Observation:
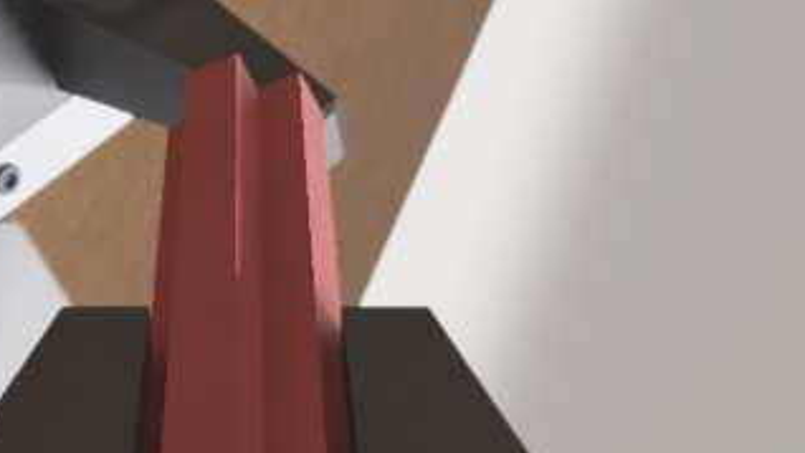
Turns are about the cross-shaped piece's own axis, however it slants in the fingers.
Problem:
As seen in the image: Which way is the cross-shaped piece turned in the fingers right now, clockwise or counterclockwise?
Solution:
Counterclockwise
